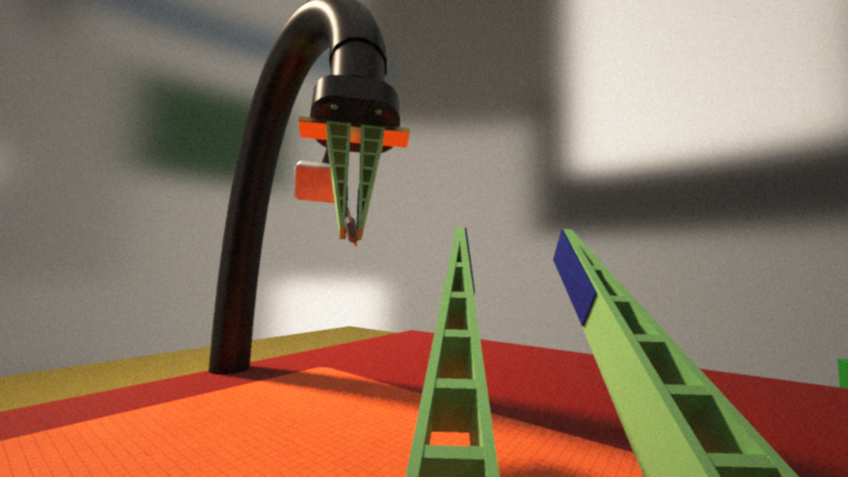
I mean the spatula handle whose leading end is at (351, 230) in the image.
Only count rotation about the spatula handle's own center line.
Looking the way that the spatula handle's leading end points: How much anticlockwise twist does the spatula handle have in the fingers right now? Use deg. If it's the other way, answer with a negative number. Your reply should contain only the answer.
-15.6
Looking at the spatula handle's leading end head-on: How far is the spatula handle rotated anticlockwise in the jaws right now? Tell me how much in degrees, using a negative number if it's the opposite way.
15.6
